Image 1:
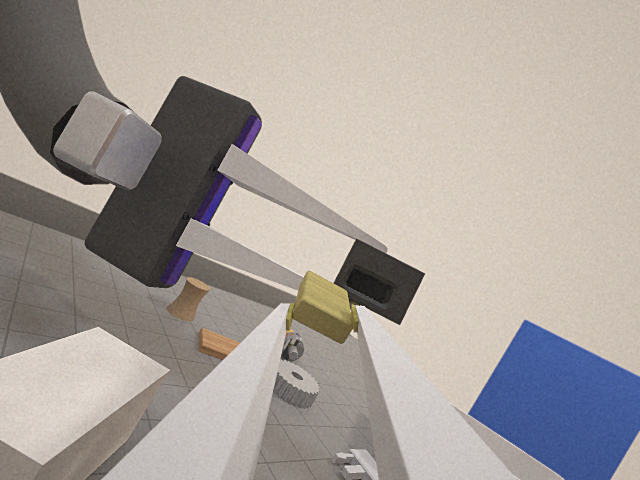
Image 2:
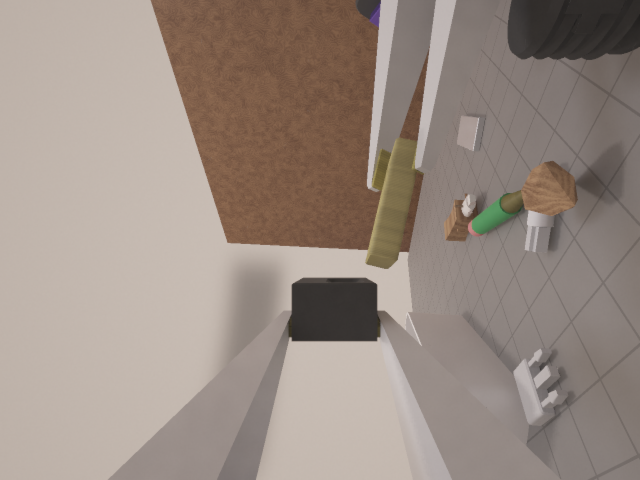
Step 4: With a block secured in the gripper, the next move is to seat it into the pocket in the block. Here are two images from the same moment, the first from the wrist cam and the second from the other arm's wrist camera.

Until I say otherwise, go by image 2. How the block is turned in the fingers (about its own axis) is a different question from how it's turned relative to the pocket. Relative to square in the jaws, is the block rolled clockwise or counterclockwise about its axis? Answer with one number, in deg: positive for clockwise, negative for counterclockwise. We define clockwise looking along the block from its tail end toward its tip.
28
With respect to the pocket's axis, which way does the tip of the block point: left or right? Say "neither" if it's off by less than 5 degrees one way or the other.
Left
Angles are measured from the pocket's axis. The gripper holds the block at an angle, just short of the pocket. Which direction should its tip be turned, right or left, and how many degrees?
Right, 13 degrees
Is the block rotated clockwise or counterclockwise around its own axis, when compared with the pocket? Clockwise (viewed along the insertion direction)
Clockwise
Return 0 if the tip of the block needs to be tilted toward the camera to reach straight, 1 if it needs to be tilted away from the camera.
1
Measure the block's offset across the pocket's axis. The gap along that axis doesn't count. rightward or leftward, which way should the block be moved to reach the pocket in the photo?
leftward
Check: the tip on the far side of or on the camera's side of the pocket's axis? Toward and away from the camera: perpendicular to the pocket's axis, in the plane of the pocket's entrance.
Camera's side
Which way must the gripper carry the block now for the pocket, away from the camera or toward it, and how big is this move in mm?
Away from the camera, 20.4 mm.
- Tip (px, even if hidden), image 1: x=323, y=288
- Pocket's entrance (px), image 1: x=370, y=286
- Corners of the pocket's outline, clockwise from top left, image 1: x=354, y=266, x=396, y=288, x=386, y=306, x=344, y=284
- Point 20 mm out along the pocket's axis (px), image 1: x=375, y=288
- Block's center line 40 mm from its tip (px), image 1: x=322, y=321
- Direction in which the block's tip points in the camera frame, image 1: [-0.02, -0.21, 0.98]
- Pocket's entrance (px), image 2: x=344, y=280
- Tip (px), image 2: x=379, y=262
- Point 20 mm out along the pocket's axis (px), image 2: x=344, y=231
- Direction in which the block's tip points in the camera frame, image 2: [-0.24, 0.96, -0.17]
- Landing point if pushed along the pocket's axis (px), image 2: x=379, y=283
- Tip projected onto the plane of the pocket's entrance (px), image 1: x=324, y=287
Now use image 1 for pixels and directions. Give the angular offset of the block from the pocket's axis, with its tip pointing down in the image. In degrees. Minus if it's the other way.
-16
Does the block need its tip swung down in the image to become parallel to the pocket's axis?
Yes
